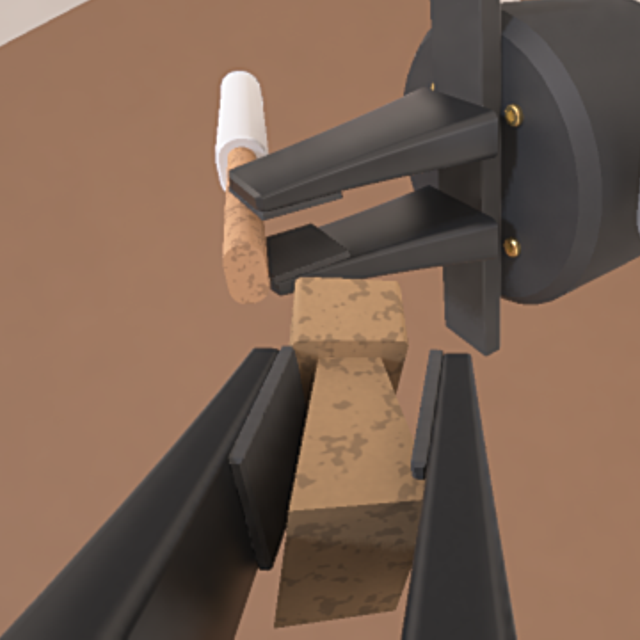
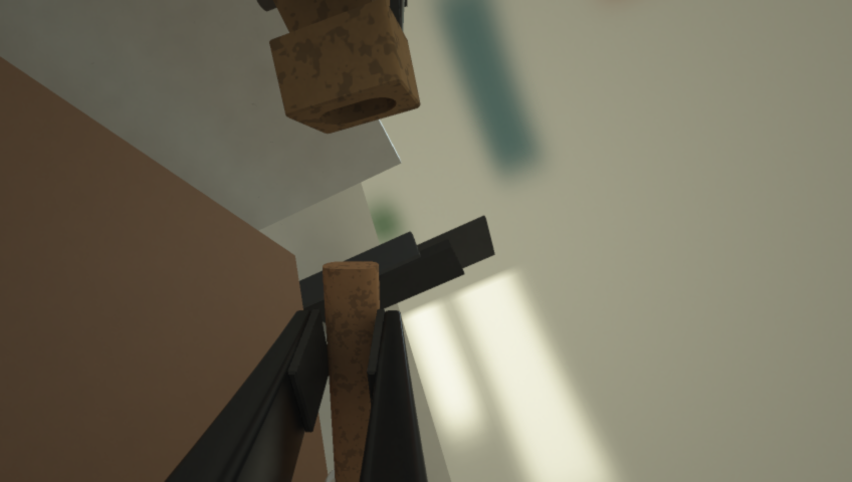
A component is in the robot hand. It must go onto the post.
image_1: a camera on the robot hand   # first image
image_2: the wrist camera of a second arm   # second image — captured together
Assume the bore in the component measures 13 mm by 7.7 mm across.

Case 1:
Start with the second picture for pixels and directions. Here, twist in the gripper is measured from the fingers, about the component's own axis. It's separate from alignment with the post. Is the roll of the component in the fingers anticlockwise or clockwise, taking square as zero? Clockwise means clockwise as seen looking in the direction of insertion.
clockwise
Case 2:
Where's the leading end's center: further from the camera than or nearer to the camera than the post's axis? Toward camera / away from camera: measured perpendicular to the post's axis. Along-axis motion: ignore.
nearer
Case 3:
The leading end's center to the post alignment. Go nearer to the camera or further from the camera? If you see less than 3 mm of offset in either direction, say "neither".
further
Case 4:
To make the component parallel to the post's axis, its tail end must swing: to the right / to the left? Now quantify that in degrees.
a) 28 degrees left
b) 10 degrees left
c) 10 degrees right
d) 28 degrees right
c
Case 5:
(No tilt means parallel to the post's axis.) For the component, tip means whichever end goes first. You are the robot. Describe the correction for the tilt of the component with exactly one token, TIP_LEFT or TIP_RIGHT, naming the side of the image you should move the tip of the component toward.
TIP_LEFT
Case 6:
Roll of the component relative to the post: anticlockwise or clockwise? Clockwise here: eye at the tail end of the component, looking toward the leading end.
clockwise
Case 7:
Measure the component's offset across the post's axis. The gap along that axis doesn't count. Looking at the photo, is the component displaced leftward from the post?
No
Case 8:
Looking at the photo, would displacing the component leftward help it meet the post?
Yes
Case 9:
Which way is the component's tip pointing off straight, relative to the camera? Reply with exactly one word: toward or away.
toward
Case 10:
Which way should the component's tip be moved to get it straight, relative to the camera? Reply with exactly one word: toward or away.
away
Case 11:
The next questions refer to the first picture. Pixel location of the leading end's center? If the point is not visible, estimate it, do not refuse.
(341, 327)
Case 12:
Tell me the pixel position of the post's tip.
(246, 275)
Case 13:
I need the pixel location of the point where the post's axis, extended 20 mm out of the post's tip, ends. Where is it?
(248, 339)
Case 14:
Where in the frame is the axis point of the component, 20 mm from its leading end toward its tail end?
(345, 453)
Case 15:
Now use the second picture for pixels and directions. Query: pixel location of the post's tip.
(350, 265)
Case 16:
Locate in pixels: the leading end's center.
(358, 111)
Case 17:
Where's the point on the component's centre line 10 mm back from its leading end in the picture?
(344, 49)
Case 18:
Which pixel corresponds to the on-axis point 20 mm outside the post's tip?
(346, 170)
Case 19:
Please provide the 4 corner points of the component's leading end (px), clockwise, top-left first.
(283, 116), (401, 80), (422, 107), (326, 135)
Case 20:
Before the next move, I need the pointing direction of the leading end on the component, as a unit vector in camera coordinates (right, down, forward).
[0.20, 0.98, 0.07]
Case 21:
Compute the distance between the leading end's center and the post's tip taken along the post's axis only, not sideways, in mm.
29.1 mm
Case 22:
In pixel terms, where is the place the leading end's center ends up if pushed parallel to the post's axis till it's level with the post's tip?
(364, 283)
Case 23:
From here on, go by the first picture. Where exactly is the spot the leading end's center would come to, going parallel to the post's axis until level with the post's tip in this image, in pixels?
(319, 237)
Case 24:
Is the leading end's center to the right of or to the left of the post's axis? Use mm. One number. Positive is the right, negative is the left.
+12.8
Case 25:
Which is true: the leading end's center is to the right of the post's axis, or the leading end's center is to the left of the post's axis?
right
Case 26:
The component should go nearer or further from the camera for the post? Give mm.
Further, 5.5 mm.
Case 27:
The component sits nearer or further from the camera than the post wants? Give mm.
Nearer, 5.5 mm.
